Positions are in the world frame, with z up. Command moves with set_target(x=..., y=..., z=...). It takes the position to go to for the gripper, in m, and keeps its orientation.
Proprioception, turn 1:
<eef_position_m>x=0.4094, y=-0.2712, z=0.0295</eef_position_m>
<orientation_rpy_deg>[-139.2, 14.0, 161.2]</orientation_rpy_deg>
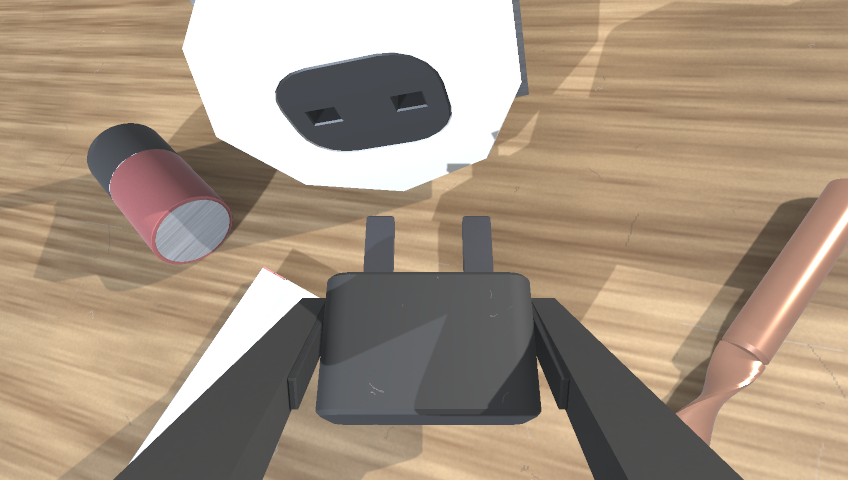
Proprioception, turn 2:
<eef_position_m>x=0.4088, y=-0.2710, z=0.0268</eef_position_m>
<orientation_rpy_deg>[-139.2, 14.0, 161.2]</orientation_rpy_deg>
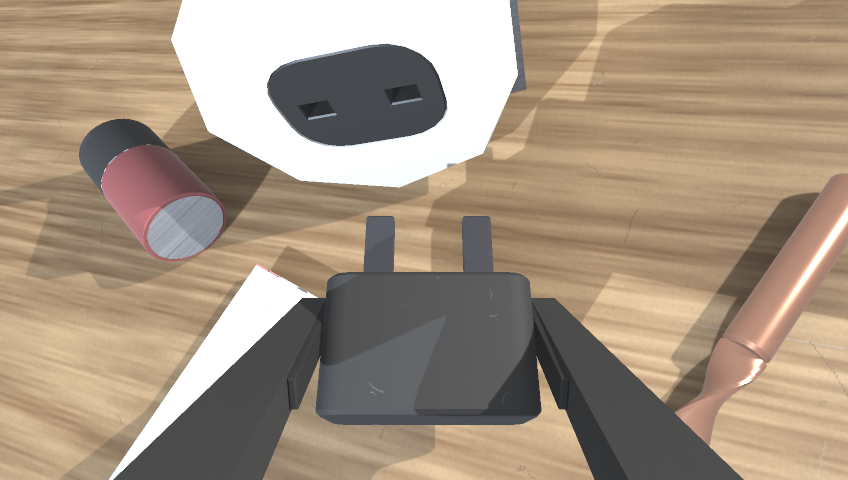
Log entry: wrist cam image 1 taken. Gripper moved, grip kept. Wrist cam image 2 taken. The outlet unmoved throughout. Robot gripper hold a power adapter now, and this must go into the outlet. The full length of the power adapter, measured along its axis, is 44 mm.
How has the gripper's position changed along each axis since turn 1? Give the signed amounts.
x=-0.0006, y=0.0002, z=-0.0027
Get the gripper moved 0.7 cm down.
set_target(x=0.4088, y=-0.2710, z=0.0198)
